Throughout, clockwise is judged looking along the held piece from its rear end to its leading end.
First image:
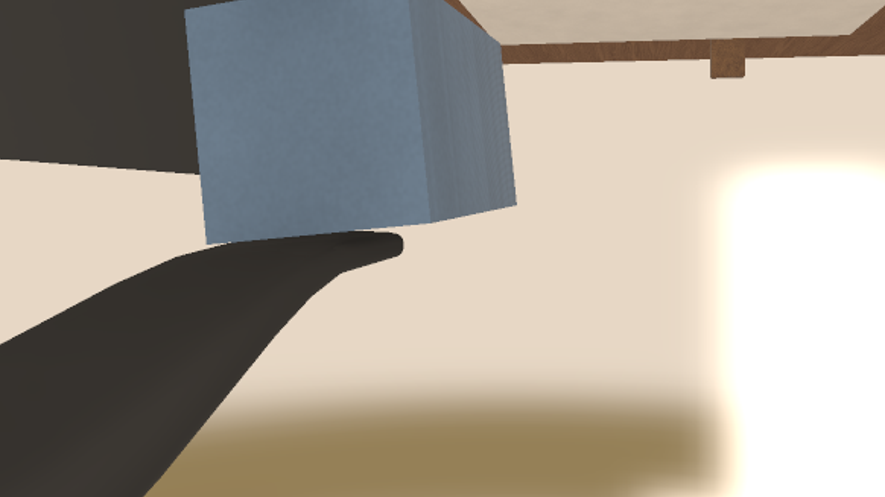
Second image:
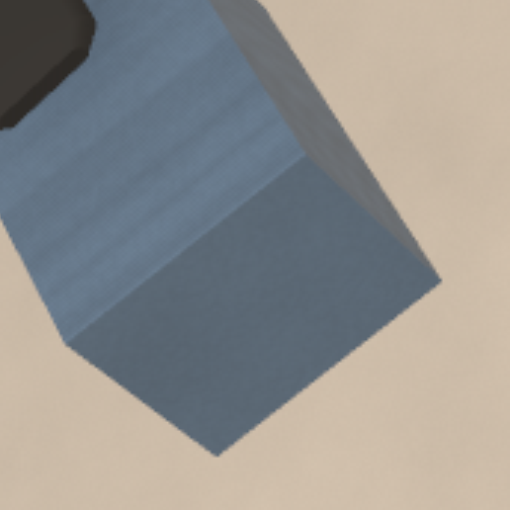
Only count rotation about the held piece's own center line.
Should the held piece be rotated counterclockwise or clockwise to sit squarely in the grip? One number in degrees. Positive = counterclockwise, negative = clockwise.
-6
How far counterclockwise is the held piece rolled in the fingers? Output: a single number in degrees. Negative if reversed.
6
